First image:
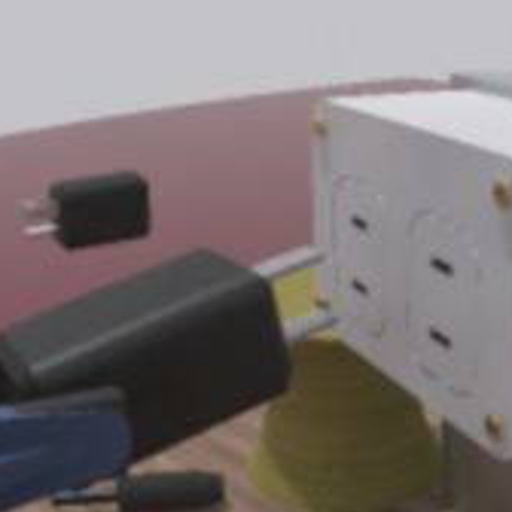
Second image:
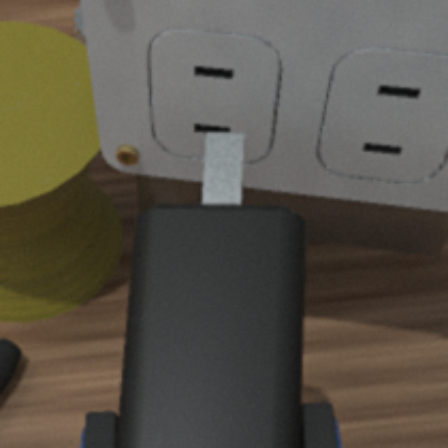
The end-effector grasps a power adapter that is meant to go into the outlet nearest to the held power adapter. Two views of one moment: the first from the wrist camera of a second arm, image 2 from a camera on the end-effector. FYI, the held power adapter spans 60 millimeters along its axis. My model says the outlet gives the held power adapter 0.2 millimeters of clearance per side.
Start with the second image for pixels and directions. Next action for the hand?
Tilt the power adapter's tail end 8° left and 9° closer to the camera, pivoting on its tip. Shift the power adapter 0.0043 m left and 0.0026 m closer to the camera. Then push it straight in.
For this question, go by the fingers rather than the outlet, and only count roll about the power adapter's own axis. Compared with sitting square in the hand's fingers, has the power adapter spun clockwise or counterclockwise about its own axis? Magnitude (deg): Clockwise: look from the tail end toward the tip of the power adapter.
1° counterclockwise
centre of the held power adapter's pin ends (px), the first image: x=324, y=283
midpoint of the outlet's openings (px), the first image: x=359, y=255
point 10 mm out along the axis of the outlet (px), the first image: x=311, y=263
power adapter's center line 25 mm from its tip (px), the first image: x=204, y=334
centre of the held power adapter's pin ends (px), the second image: x=225, y=155
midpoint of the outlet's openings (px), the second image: x=212, y=102
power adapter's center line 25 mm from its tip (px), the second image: x=218, y=285
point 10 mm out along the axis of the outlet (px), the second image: x=203, y=144
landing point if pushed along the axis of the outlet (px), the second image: x=233, y=118
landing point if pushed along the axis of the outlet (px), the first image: x=368, y=276
